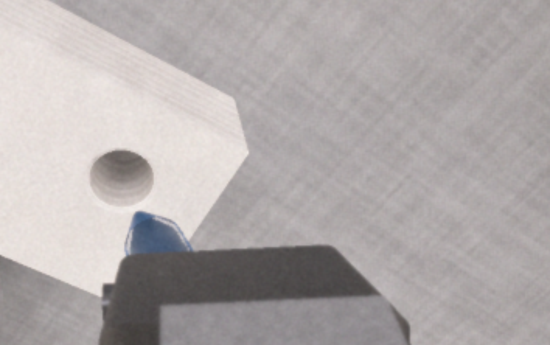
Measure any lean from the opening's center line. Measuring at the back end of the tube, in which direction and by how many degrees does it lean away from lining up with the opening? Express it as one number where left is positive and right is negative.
-15.2°

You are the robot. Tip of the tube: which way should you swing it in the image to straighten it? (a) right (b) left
a

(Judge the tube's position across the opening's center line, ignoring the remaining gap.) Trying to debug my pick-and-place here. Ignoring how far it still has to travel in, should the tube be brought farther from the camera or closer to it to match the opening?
Closer

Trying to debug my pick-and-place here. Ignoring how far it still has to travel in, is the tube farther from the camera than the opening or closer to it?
Farther

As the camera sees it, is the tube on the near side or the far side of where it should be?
the far side

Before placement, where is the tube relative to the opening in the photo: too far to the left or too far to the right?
It's too far to the right.

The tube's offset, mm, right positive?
3.5 mm
